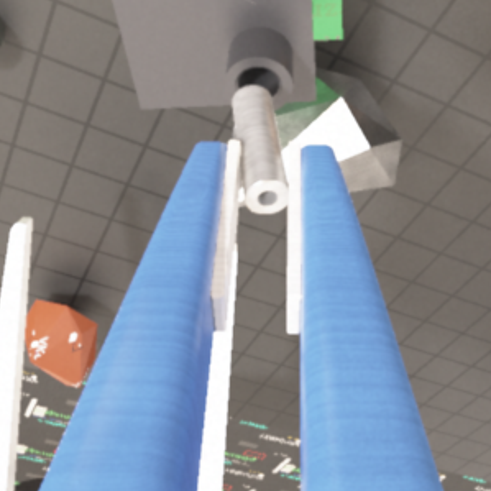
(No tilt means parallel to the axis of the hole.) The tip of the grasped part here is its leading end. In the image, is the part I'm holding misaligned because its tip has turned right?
No
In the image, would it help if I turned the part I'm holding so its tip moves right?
Yes
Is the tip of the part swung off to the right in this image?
No.
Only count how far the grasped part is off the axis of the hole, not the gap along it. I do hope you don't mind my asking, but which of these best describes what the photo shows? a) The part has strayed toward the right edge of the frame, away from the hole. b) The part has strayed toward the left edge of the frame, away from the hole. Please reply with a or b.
b
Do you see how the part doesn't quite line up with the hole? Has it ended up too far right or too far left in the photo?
It's ended up too far left.
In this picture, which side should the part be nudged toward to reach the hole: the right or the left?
It should be nudged toward the right.
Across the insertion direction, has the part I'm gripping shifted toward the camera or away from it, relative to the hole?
It has shifted toward the camera.
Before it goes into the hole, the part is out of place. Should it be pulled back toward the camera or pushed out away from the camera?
Pushed out
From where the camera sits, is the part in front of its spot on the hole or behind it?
in front
